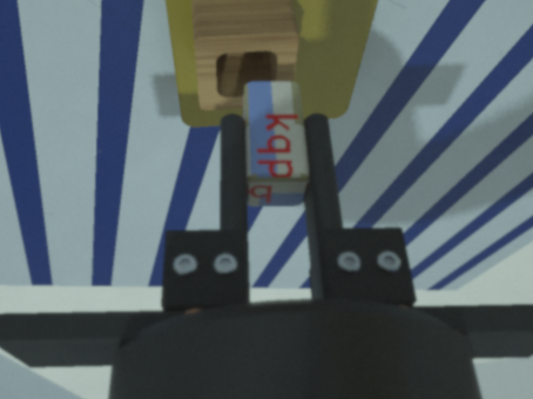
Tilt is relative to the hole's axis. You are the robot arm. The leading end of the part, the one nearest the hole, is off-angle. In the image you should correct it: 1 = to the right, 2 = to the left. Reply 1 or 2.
2
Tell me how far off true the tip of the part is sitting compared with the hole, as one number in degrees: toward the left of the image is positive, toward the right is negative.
-4°
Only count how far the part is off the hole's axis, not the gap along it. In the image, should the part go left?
Yes
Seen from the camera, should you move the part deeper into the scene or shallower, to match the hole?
Shallower
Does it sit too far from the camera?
Yes.
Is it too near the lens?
No
